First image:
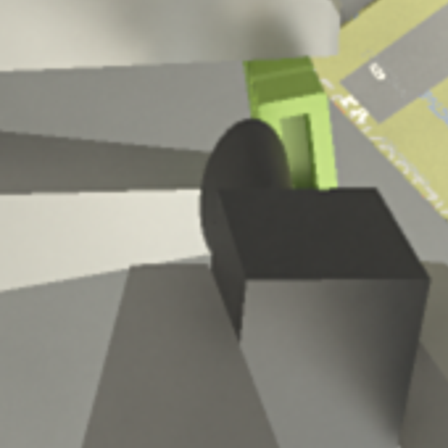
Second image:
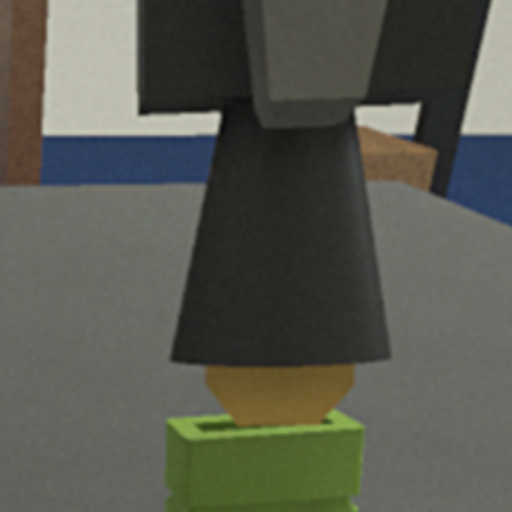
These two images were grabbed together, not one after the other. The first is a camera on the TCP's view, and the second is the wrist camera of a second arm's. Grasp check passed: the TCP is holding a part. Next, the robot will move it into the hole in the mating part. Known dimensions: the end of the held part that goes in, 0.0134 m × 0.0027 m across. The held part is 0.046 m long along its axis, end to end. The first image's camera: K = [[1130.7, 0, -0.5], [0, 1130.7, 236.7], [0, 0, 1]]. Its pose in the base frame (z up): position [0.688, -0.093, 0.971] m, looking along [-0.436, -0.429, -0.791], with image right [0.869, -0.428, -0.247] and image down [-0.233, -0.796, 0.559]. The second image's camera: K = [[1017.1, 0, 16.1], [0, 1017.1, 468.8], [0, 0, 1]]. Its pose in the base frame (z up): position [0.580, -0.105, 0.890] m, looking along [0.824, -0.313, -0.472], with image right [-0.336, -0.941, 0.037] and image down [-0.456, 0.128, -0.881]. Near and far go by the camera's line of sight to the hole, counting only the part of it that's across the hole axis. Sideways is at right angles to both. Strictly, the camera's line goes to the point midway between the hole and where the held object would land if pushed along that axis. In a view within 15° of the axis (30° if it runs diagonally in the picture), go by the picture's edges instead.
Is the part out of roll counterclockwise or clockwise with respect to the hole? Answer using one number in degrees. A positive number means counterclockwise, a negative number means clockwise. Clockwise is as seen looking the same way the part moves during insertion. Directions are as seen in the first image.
-13
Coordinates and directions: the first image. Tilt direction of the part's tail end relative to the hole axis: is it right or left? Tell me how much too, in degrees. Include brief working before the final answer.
Leading end at [235, 173]
30 mm back along its center line: [284, 307]
If it were straight, that would be at [265, 309]
The difference has a component of 18.8 px right
At about 10.15 px/mm, that's 18.8 / 10.15 = 1.9 mm
Its tail end leans asin(1.9 / 30) = 4° that way, so its leading end points left
So: 4° right
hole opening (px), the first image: [301, 166]
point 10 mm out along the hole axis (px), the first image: [313, 205]
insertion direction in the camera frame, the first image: [0.08, -0.51, 0.86]
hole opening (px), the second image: [263, 423]
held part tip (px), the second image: [276, 424]
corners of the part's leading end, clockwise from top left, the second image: [236, 422], [315, 421], [318, 425], [238, 426]
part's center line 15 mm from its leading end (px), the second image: [282, 264]
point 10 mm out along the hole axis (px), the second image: [268, 327]
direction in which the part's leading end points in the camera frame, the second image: [0.03, 0.97, 0.25]
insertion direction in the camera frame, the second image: [0.03, 0.95, 0.31]
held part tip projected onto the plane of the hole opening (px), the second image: [275, 446]
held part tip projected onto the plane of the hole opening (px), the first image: [233, 165]
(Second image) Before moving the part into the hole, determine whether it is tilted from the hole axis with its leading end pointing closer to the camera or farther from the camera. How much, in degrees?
3° closer
